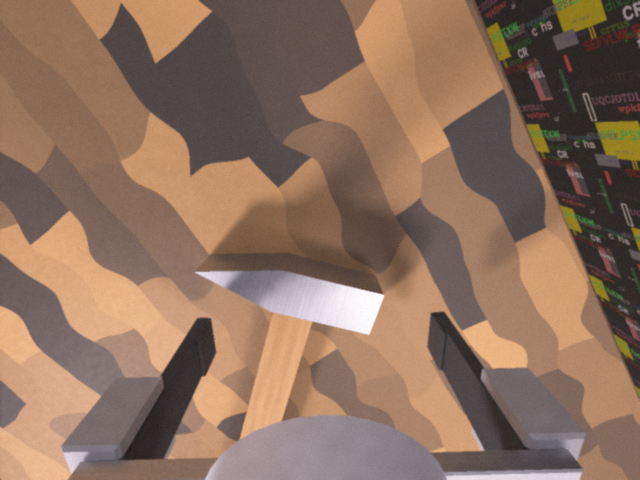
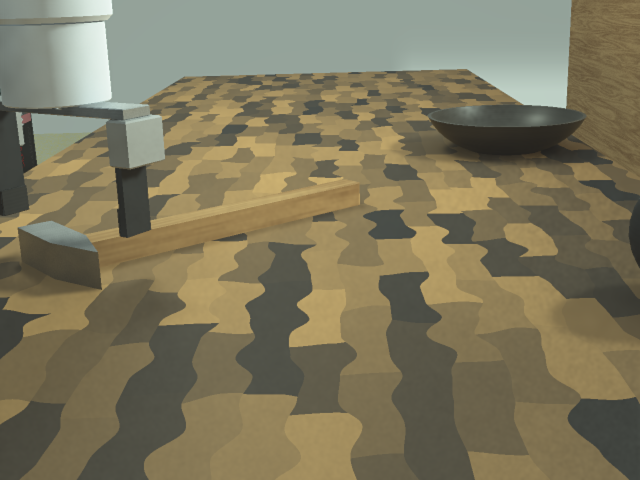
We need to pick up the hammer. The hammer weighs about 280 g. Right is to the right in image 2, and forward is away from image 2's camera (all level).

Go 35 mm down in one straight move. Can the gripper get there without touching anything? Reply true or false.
false
